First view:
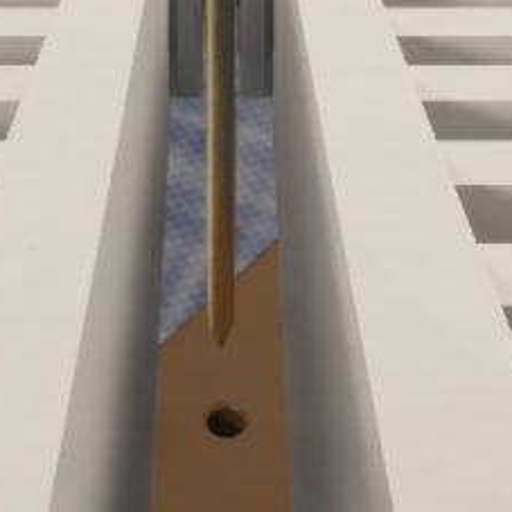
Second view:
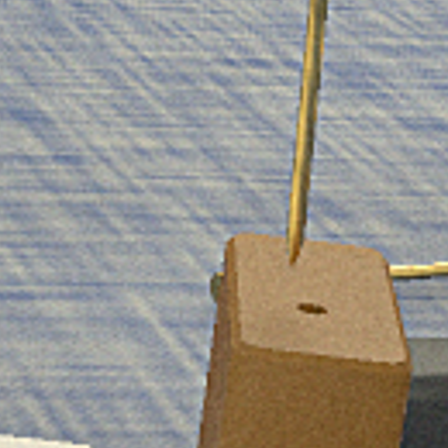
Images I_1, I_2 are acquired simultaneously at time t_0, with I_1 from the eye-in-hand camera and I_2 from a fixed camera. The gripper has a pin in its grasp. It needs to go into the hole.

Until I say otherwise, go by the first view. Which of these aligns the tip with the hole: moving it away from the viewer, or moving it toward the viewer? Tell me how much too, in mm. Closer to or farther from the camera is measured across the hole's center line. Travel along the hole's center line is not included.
toward, 3.6 mm
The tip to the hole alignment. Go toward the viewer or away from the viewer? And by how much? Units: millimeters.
toward, 3.6 mm
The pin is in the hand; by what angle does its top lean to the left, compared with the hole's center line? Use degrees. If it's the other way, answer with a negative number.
3
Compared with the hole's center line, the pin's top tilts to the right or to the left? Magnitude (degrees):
left, 3 deg
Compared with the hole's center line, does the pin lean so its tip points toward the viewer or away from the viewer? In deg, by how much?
toward, 1 deg
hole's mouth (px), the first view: (225, 420)
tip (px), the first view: (221, 348)
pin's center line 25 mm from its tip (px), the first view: (221, 83)
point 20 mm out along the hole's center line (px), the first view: (240, 220)
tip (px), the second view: (292, 266)
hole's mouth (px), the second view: (312, 308)
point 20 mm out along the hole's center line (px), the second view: (338, 133)
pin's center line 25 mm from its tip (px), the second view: (314, 46)
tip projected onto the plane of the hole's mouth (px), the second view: (287, 298)
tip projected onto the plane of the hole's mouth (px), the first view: (218, 383)
